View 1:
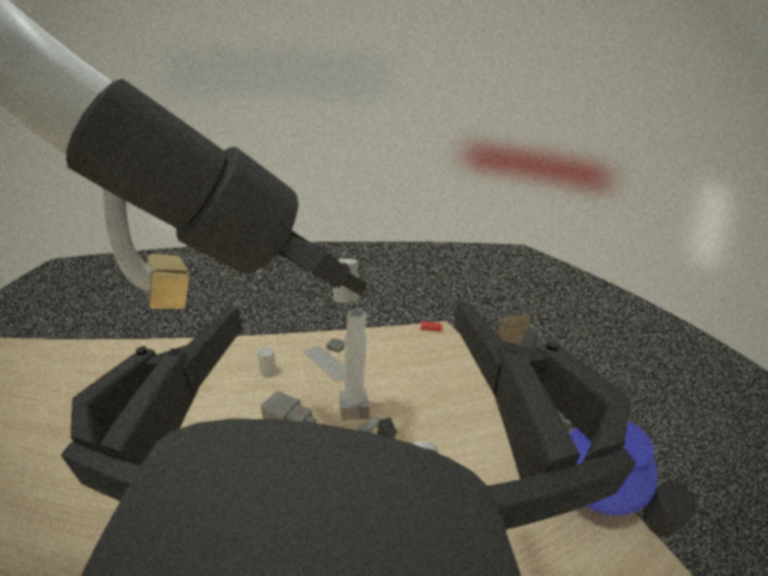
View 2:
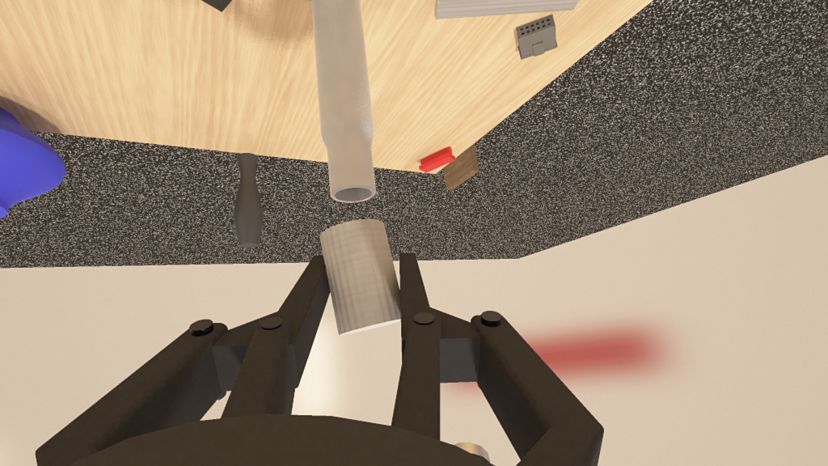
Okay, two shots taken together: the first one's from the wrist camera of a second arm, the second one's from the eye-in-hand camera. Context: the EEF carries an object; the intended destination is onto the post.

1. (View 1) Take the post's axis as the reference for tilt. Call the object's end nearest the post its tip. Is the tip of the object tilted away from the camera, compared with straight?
No
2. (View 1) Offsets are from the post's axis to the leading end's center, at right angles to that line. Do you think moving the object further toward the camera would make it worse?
Yes
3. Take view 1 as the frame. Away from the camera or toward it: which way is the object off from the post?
toward
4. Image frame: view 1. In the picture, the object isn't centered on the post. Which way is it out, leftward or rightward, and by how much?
Leftward, 9.6 mm
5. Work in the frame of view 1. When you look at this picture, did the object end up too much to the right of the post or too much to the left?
left
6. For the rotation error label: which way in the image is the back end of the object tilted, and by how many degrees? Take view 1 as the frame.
Left, 4.4°
